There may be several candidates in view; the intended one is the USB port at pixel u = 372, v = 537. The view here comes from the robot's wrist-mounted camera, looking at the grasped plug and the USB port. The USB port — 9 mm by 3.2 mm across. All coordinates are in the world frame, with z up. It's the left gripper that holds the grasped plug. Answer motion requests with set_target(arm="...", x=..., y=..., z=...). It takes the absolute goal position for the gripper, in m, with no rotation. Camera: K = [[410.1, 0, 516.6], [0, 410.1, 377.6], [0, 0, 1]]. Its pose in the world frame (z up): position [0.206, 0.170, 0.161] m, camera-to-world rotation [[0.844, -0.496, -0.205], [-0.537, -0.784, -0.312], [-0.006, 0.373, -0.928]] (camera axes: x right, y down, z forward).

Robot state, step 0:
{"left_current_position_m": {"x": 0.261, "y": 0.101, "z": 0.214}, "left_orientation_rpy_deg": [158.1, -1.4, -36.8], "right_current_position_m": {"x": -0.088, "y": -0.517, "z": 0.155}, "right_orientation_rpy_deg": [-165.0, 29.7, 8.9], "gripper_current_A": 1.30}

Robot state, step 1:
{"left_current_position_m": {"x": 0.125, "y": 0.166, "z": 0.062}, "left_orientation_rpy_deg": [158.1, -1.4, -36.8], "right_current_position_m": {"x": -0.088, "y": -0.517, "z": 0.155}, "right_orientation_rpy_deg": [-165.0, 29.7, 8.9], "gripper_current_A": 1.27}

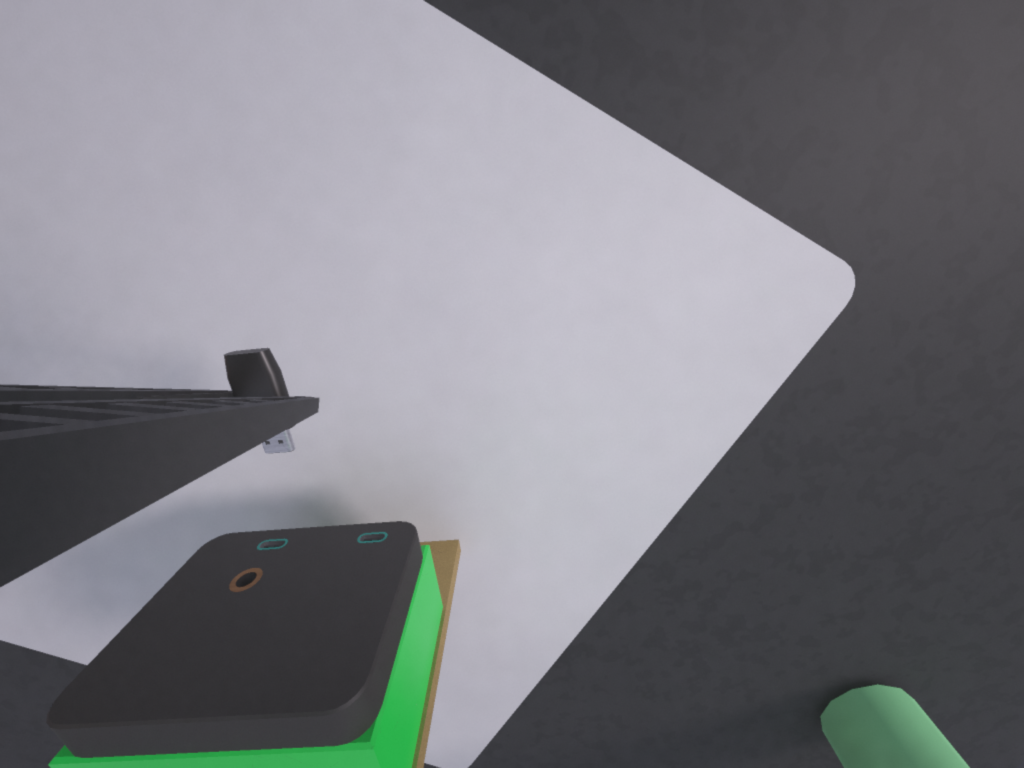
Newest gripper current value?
1.27 A
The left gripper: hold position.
set_target(arm="left", x=0.125, y=0.166, z=0.062)
